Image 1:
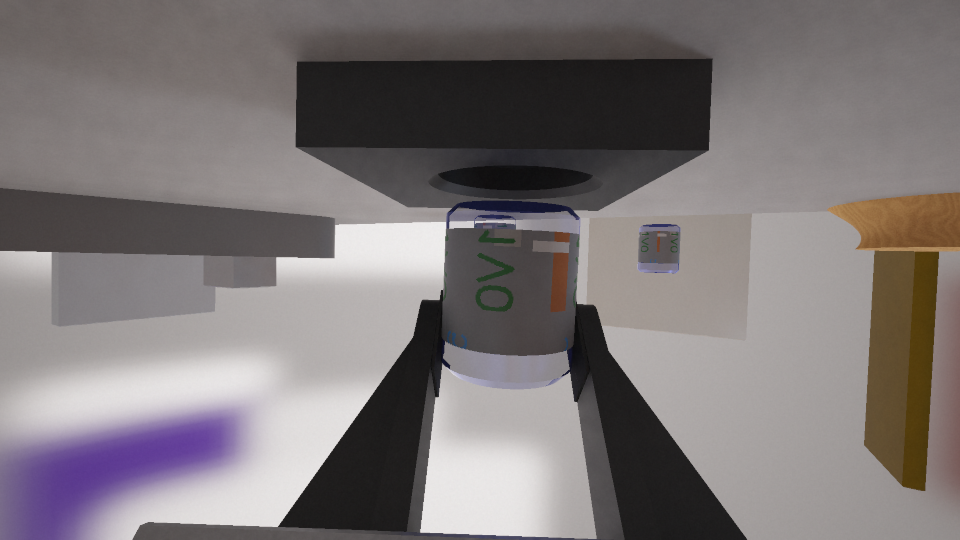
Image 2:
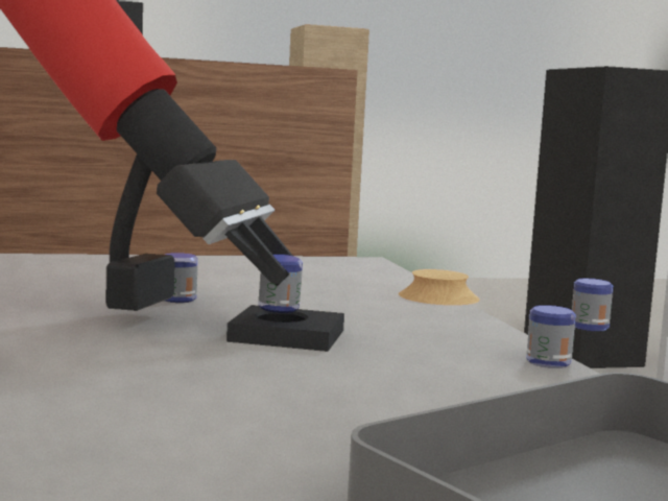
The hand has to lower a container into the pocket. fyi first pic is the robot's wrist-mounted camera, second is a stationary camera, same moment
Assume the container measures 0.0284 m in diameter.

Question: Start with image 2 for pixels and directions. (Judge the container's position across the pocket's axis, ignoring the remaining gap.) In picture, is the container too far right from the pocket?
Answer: No
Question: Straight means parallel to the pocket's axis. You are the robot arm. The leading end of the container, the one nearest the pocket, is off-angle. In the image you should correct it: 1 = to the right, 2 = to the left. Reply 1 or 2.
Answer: 1
